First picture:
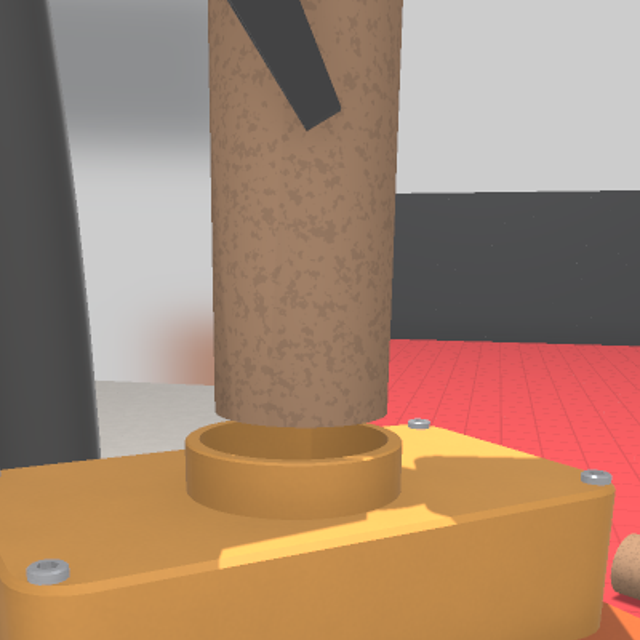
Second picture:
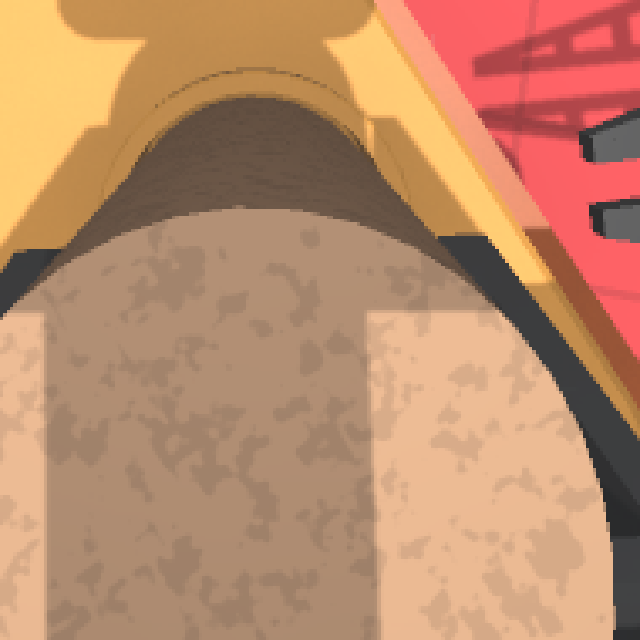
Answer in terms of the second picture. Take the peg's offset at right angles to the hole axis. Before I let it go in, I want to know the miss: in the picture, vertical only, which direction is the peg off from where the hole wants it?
Up

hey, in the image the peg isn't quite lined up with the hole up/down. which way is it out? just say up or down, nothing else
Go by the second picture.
up

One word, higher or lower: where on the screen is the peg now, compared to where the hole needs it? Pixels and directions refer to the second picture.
higher
